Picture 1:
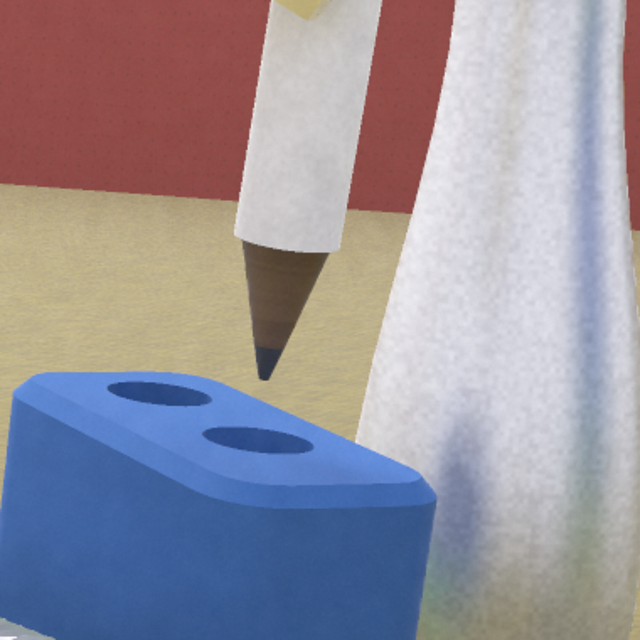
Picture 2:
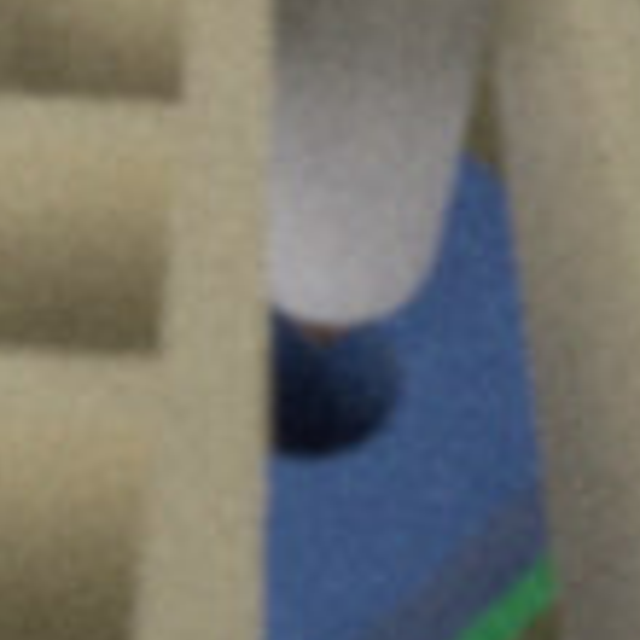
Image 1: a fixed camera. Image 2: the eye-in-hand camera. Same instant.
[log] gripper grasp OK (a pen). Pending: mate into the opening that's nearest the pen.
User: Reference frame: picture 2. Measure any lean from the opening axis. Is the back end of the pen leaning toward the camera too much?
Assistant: No
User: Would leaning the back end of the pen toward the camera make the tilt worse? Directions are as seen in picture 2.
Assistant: No
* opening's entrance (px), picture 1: (258, 440)
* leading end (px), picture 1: (263, 379)
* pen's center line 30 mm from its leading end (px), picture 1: (314, 72)
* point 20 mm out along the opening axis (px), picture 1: (284, 238)
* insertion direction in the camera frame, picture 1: [-0.10, 0.95, 0.29]
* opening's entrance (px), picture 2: (308, 376)
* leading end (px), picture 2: (318, 341)
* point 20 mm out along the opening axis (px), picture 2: (326, 241)
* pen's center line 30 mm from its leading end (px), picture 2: (361, 86)
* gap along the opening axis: 6 mm
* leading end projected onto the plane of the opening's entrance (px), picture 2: (313, 379)
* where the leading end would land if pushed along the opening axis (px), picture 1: (255, 440)
